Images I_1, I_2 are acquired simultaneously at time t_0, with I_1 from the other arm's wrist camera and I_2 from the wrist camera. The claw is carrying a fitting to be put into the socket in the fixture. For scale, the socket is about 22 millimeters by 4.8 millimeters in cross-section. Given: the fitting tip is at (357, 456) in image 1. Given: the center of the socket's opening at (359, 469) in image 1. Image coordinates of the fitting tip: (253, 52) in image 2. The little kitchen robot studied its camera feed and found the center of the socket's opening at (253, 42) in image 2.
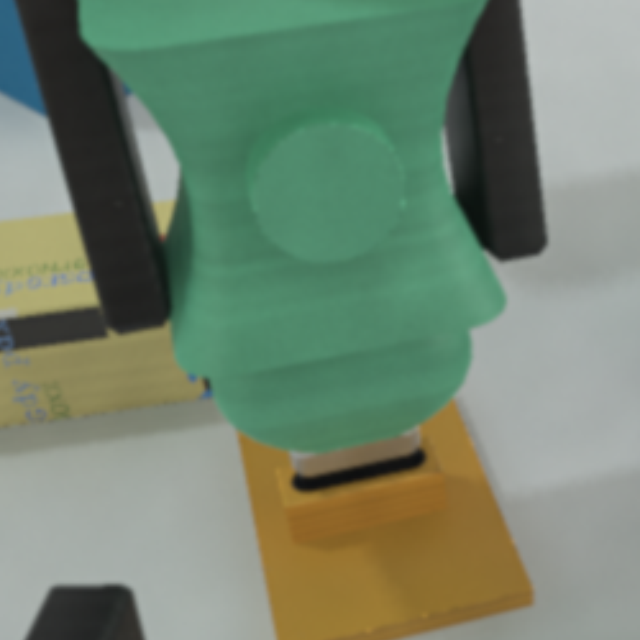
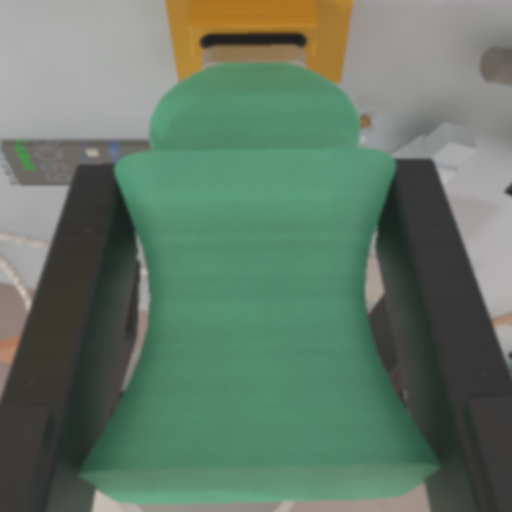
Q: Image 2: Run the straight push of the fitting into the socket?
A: Yes. It's lined up and straight, so slide it straight in.
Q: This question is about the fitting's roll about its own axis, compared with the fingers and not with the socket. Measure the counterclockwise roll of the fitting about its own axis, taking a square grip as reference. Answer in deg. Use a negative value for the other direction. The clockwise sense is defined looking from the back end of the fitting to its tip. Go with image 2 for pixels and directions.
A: 0
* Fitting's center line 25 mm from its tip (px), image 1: (338, 336)
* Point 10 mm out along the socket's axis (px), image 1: (352, 424)
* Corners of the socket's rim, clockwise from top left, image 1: (294, 473), (418, 446), (424, 464), (298, 492)
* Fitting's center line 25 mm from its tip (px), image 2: (255, 152)
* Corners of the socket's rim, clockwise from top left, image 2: (202, 35), (303, 34), (302, 48), (204, 49)
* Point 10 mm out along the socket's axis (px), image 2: (254, 78)
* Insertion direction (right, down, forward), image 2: [-0.02, -0.80, 0.59]
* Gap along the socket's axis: 3 mm
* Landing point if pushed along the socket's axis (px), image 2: (253, 42)
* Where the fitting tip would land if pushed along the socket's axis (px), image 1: (359, 469)
